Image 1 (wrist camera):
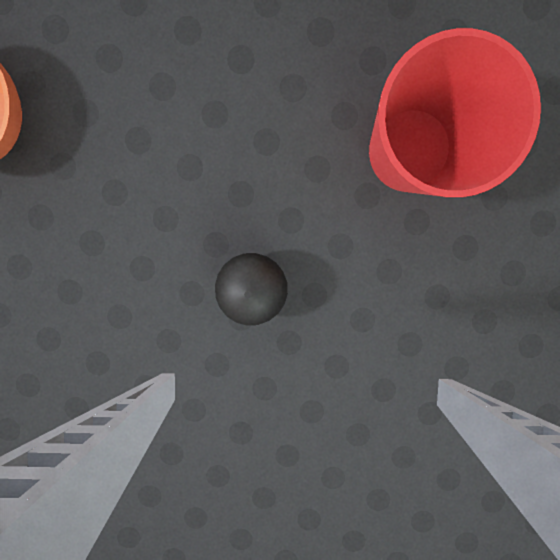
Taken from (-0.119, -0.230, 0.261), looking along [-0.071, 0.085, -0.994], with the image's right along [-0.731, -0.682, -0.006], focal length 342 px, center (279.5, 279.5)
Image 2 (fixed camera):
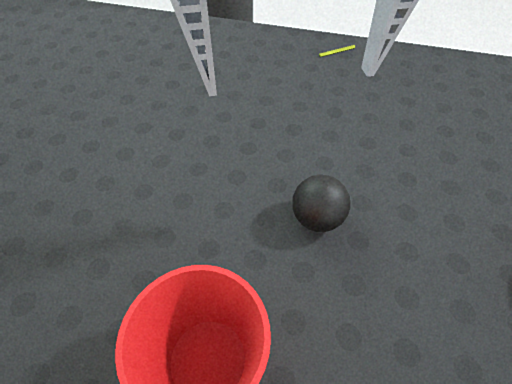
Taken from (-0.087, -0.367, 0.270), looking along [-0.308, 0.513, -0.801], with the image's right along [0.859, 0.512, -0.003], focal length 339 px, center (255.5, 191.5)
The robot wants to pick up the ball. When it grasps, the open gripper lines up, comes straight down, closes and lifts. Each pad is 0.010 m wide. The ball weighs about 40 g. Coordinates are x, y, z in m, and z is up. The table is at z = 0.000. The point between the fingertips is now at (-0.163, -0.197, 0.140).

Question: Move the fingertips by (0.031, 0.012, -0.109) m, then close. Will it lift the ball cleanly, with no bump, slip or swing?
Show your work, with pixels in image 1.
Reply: Open fingertips: (179, 301) and (321, 304)
Their height above the table: 0.030 m
Way in: clear.
The fingers overlap it by 0.019 m from their tips.
Width at the pads: 0.047 m
Once gripped, the pads press on it about 15° from head-on.
Weight: about 40 g
Center of mass: (251, 289), 0.009 m horizontally from the middle of where it's gripped
The pads can hold that.
Answer: Yes

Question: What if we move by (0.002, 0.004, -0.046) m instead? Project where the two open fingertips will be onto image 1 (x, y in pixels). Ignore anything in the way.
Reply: (195, 350) and (388, 354)

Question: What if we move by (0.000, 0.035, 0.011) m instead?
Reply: (98, 470) and (378, 476)

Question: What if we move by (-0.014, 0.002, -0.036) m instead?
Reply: (217, 376) and (421, 380)

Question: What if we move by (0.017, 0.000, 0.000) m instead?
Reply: (139, 355) and (404, 360)
